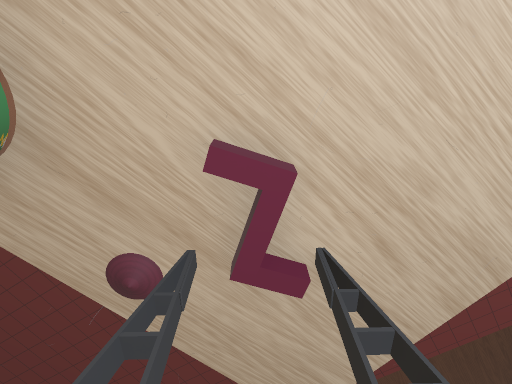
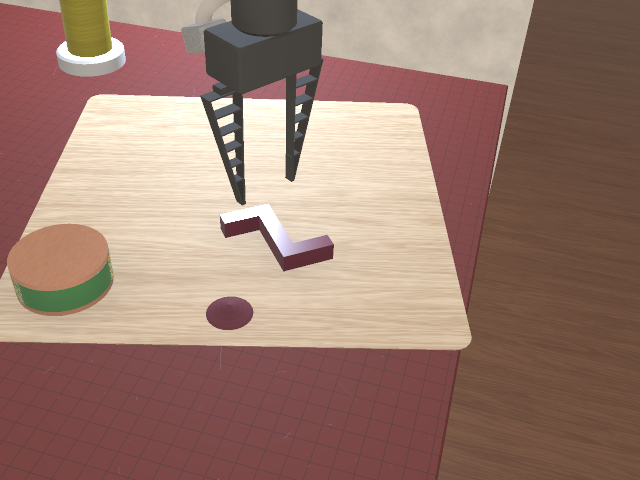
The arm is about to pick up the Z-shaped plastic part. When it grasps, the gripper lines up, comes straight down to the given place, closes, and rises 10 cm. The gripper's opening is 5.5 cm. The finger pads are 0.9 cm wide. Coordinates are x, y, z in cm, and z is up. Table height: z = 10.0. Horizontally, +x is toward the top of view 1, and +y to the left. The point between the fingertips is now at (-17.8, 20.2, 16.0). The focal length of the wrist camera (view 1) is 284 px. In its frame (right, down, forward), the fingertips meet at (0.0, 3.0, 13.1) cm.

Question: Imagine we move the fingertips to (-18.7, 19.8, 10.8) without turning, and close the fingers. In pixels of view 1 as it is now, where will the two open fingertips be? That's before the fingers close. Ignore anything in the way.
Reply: (218, 221) and (304, 220)

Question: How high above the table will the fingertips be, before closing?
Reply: 0.8 cm

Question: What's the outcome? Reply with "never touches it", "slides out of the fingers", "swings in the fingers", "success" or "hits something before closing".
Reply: success

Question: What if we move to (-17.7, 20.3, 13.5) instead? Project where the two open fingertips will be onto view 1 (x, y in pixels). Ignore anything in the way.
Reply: (202, 228) and (304, 226)

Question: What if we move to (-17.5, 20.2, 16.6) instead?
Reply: (193, 260) and (318, 258)
